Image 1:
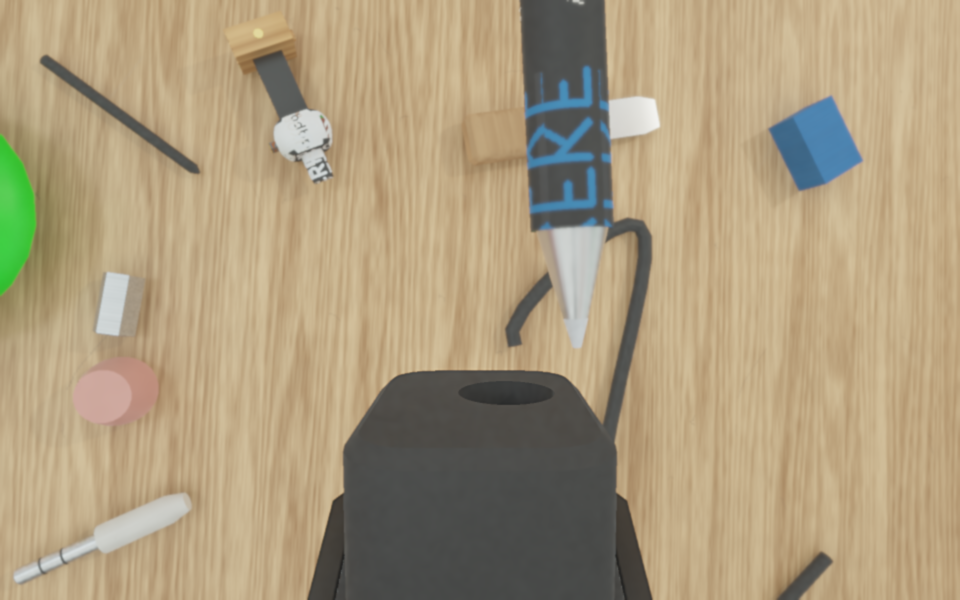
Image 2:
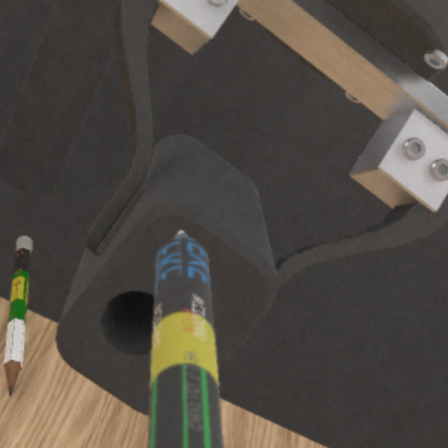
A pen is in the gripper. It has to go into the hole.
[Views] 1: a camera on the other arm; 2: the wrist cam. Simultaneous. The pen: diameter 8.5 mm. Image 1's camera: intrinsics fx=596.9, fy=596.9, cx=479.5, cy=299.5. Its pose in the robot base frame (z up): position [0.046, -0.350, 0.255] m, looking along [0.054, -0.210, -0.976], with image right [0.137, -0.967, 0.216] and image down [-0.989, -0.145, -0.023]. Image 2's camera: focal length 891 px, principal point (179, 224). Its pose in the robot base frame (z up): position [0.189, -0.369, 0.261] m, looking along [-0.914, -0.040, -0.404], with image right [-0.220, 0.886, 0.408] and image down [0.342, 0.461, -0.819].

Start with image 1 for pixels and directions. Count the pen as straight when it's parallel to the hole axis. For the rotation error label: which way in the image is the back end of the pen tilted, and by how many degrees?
Left, 3°
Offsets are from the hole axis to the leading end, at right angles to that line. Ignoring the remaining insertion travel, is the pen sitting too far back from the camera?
No.
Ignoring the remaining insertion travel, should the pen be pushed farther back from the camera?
Yes.
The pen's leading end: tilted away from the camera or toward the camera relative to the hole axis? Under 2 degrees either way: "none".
none
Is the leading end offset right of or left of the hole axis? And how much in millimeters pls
right, 8.5 mm
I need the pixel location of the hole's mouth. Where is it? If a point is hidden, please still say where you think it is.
(506, 392)
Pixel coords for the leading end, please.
(576, 347)
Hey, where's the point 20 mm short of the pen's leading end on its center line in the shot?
(568, 152)
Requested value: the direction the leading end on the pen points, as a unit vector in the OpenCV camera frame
[0.05, 1.00, 0.07]
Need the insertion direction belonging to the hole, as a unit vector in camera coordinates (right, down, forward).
[0.00, 1.00, 0.10]
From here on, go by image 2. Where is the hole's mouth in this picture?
(136, 323)
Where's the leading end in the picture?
(181, 232)
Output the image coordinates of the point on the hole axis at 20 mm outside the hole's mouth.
(128, 371)
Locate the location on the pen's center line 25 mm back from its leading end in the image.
(182, 295)
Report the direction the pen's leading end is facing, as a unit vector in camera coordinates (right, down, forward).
[0.00, -0.37, 0.93]
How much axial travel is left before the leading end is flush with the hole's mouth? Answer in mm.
10.7 mm
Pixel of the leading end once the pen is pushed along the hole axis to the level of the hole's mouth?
(182, 214)
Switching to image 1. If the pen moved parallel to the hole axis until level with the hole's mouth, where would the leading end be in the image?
(575, 447)
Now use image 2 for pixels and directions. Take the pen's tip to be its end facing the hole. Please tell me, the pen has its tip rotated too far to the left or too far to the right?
Too far to the left.
